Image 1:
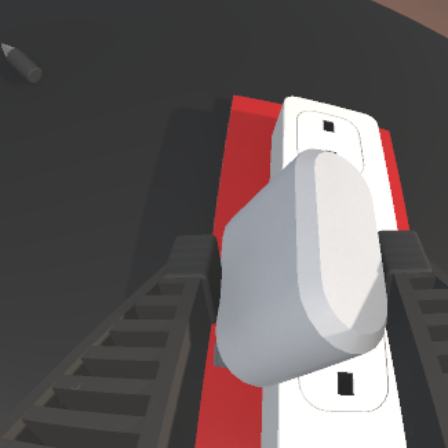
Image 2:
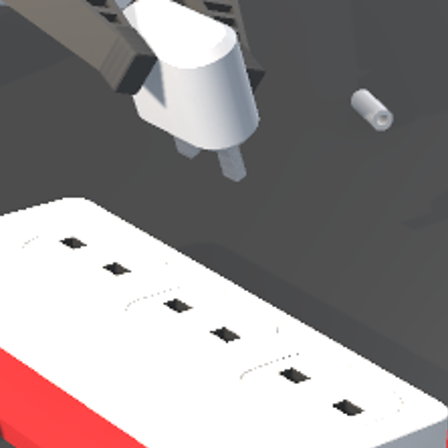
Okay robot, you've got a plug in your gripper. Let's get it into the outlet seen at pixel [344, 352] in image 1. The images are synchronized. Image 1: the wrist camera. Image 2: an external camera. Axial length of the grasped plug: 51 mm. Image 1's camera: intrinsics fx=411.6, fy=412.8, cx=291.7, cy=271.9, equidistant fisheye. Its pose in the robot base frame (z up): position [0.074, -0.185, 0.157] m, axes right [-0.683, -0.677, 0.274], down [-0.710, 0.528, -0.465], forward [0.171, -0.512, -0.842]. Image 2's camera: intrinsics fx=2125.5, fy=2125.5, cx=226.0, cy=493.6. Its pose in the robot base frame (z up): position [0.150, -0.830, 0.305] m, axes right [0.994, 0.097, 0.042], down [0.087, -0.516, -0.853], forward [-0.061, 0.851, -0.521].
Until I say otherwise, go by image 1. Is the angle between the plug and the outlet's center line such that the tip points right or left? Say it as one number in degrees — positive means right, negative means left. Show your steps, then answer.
Tip at x=222, y=318
50 mm back along its center line: x=346, y=235
If it were straight, that would be at x=258, y=210
The difference has a component of 95.2 px right
At about 5.34 px/mm, that's 95.2 / 5.34 = 17.8 mm
Its back end leans asin(17.8 / 50) = 21° that way, so its tip points left
=> -21
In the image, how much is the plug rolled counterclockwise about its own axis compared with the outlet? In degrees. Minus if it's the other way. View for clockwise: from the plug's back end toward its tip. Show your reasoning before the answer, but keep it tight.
Across its tip, its midline runs from x=219, y=367 to x=224, y=273
Matched to the outlet, that would run from x=218, y=367 to x=225, y=273
So it's rolled about 1° counterclockwise
=> 1
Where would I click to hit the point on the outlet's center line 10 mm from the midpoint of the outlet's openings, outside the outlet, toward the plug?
x=356, y=343
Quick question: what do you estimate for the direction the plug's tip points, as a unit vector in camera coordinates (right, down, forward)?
[-0.60, 0.39, 0.70]
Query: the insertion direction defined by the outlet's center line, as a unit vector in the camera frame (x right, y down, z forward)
[-0.27, 0.47, 0.84]
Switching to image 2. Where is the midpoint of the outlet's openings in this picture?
x=94, y=255
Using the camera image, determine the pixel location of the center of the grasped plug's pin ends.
x=212, y=164
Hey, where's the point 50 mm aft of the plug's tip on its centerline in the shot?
x=171, y=28
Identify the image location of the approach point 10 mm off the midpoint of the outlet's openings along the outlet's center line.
x=94, y=225
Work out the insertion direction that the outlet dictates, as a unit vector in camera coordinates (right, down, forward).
[-0.04, 0.85, 0.52]
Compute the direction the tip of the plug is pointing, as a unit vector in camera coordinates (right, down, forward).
[0.23, 0.69, 0.69]
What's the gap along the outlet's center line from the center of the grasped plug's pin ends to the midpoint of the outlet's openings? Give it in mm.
19.2 mm
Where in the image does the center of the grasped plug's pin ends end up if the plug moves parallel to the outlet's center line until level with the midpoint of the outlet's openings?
x=210, y=222
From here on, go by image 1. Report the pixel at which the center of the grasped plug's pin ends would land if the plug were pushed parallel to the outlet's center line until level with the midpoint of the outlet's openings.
x=214, y=340
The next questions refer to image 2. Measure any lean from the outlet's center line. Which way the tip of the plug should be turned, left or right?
It should be turned to the left.
